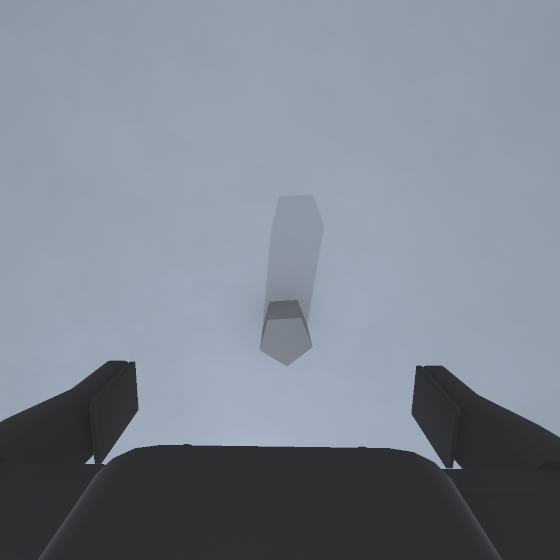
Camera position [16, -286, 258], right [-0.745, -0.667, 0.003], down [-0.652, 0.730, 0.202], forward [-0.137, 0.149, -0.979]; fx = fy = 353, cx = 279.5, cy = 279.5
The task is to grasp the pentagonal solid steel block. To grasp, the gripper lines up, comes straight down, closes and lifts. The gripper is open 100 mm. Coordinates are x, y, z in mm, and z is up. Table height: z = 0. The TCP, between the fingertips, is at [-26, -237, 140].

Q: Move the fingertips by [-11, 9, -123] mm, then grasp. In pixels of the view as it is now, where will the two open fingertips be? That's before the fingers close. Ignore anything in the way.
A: [209, 317] and [350, 319]

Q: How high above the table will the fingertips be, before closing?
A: 17 mm

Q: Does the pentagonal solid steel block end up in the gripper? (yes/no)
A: yes

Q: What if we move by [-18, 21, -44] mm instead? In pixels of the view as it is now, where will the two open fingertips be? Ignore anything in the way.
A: [174, 393] and [374, 395]

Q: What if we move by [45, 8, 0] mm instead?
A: [20, 323] and [308, 328]

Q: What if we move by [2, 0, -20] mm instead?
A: [151, 358] and [391, 361]

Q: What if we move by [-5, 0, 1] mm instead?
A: [148, 395] and [423, 399]
